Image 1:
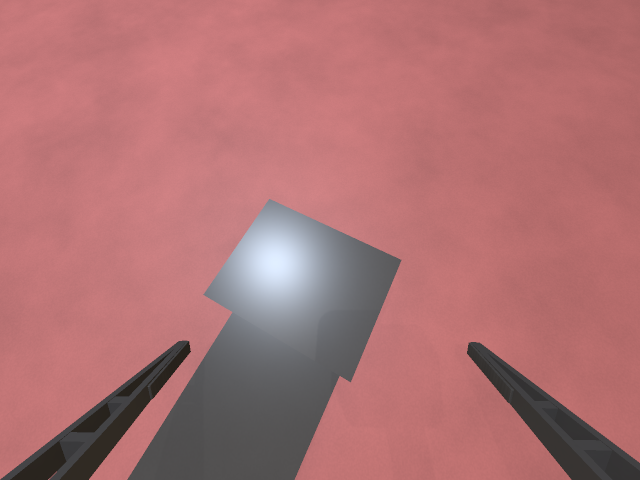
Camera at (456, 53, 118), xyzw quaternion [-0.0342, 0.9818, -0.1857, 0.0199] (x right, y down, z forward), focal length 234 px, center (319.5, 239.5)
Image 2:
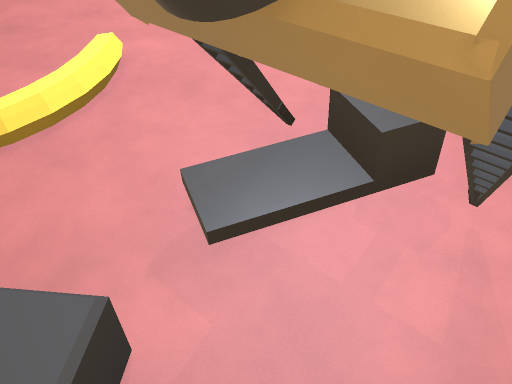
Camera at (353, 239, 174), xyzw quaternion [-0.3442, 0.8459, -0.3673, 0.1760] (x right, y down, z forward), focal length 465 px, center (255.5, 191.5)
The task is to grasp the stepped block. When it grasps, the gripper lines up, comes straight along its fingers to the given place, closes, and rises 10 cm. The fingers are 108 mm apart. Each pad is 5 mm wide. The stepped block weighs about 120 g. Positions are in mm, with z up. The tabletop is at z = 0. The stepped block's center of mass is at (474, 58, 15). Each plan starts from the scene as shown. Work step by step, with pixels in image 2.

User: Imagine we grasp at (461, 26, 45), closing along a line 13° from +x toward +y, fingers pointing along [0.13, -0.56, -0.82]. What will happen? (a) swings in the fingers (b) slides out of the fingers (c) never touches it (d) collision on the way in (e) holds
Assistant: Open fingertips: (315, 63) and (511, 110)
Their height above the table: 45 mm
Way in: clear.
Between the pads: nothing. They close 3 mm short of it.
Answer: c

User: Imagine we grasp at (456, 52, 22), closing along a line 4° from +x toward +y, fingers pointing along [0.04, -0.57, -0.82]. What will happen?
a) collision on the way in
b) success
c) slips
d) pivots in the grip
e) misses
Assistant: Open fingertips: (300, 111) and (479, 184)
Their height above the table: 22 mm
Way in: clear.
The fingers overlap it by 23 mm from their tips.
They meet a corner or a slope.
That's too steep for friction to hold.
Answer: c
